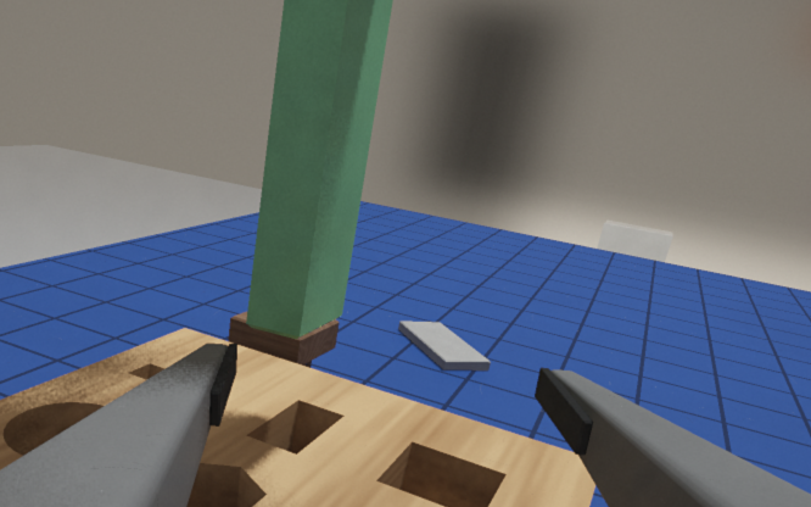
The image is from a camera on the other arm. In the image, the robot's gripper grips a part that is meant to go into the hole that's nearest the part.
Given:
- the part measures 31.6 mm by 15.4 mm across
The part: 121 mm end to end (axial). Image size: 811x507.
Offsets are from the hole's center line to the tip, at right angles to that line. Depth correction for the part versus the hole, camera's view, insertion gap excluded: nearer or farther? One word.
farther

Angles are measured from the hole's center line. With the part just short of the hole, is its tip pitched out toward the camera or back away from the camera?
Out toward the camera

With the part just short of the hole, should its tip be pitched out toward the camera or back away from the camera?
Back away from the camera

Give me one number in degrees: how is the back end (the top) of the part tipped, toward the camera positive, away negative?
-4°

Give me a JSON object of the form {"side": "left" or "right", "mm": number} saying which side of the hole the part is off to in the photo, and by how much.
{"side": "left", "mm": 4.5}
